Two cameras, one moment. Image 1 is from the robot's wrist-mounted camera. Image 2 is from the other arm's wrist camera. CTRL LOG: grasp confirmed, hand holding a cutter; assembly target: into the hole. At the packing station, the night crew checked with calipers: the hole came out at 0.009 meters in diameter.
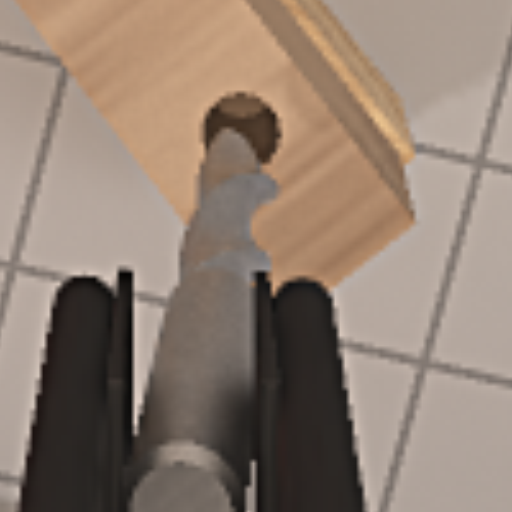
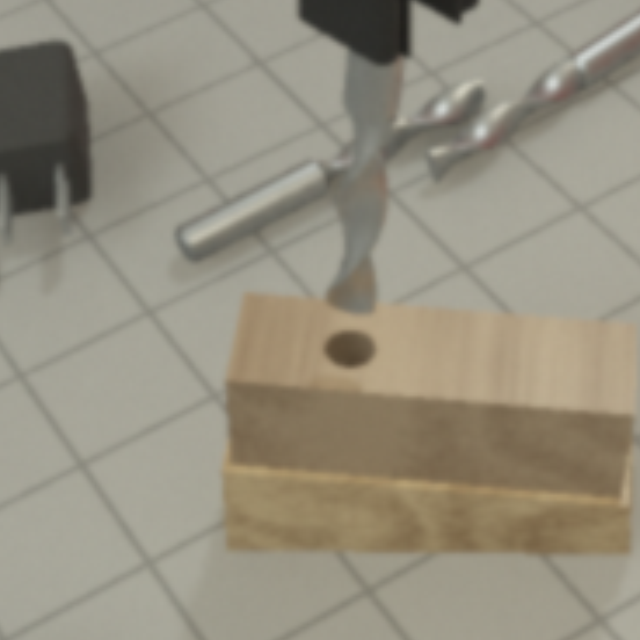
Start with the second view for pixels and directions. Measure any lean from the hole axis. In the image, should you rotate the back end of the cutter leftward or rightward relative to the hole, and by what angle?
Leftward, 4.1°

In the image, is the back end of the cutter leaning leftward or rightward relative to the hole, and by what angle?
Rightward, 4.1°

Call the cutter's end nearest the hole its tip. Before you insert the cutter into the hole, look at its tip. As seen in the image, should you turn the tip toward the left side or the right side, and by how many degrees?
The right side, 4.1 degrees
